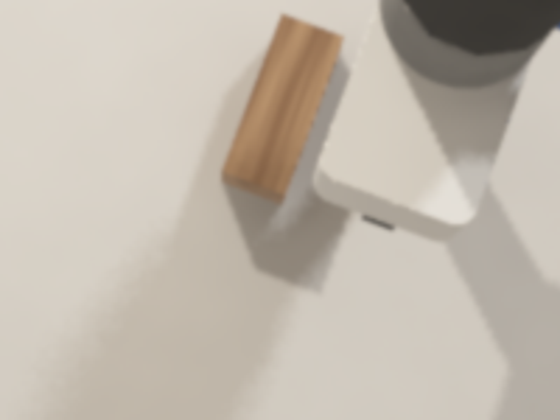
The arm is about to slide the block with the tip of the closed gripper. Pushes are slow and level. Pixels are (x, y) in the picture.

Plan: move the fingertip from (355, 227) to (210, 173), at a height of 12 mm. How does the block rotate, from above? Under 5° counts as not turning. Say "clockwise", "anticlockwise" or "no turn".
clockwise
